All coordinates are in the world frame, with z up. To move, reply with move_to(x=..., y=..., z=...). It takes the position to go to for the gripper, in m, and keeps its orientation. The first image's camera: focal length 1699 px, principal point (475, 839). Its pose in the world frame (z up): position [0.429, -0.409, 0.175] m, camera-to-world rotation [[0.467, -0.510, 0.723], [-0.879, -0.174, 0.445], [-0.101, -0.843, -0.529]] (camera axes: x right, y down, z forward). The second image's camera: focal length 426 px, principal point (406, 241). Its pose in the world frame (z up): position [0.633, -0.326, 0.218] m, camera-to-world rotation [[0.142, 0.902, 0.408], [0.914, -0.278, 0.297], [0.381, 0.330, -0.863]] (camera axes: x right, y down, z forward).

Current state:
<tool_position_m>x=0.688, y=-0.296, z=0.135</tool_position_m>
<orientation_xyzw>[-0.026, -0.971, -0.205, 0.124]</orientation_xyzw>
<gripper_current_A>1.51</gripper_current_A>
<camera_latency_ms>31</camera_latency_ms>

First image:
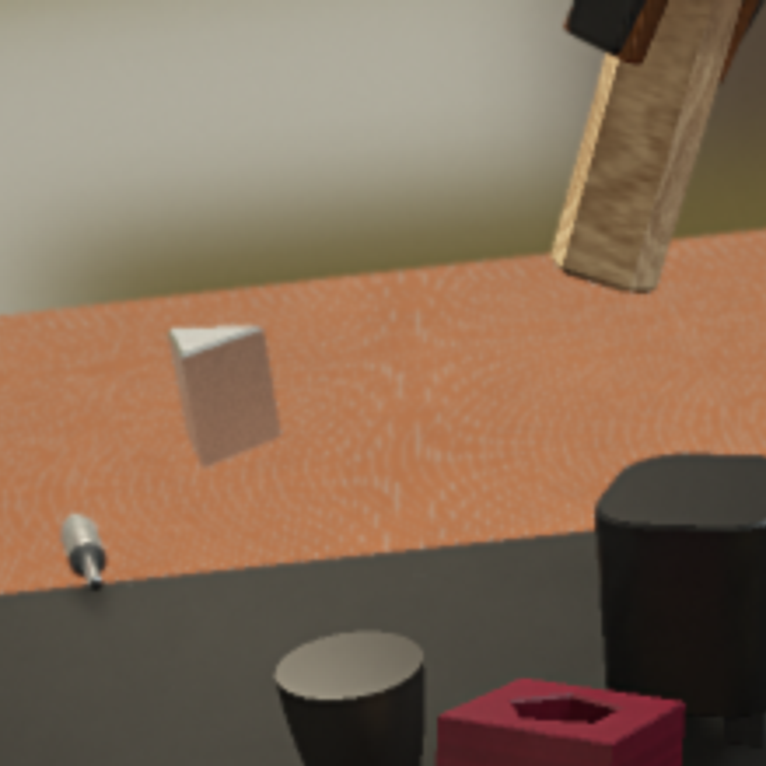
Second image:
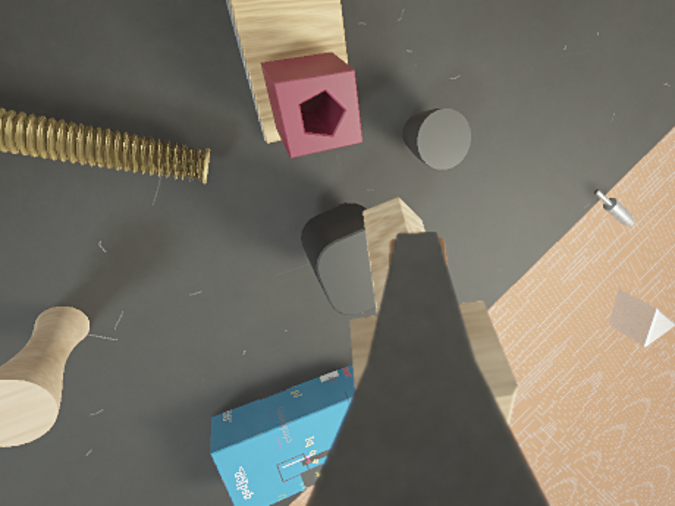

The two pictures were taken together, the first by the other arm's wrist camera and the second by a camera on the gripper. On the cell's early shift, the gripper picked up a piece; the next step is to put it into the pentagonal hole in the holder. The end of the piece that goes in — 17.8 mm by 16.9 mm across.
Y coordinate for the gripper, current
-0.296
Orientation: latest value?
[-0.026, -0.971, -0.205, 0.124]
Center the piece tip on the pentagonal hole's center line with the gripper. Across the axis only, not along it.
move_to(x=0.678, y=-0.297, z=0.137)
